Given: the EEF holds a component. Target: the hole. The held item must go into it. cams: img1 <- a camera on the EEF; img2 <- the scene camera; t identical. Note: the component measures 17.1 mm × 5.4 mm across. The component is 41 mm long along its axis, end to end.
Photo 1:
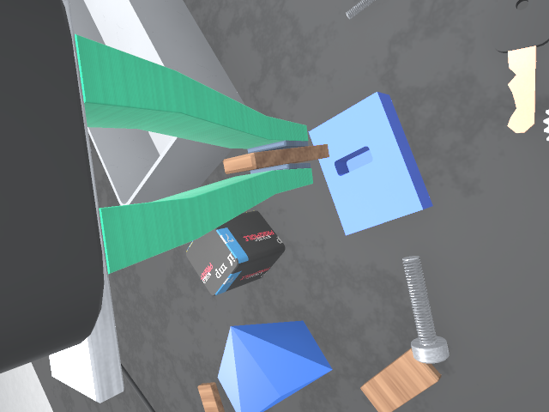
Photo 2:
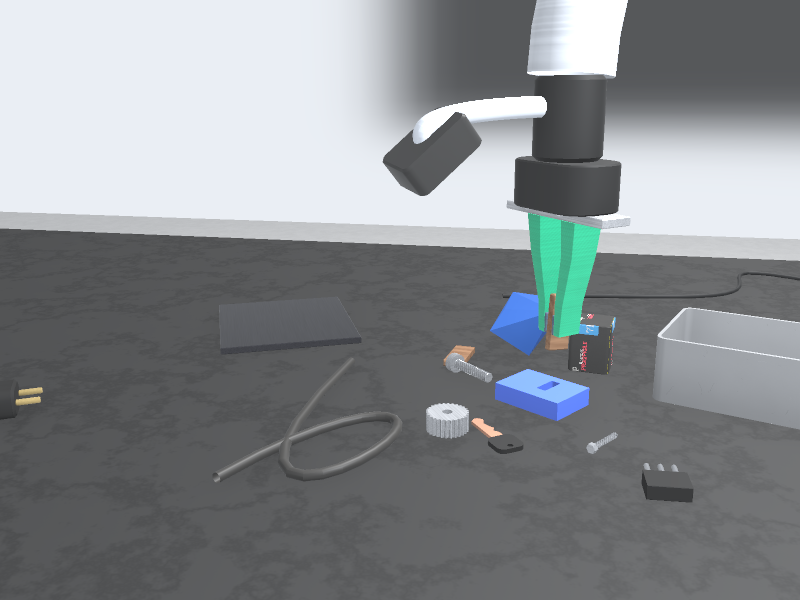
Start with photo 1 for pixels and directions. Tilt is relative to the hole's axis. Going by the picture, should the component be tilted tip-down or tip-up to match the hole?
tip-down
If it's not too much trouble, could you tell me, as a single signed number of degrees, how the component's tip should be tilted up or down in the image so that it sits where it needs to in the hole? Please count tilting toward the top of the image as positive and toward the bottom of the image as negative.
-5°
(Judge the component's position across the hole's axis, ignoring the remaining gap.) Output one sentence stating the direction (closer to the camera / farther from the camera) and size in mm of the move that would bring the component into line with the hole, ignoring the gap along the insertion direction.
Move it 3 mm closer to the camera.
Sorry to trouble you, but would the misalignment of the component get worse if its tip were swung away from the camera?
No
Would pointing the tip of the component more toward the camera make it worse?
Yes
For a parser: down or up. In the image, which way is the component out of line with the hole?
up
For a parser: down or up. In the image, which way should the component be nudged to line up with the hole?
down
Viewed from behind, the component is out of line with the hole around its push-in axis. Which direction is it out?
Clockwise
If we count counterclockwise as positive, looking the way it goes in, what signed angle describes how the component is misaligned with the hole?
-15°
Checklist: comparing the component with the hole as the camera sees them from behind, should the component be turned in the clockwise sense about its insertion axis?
No
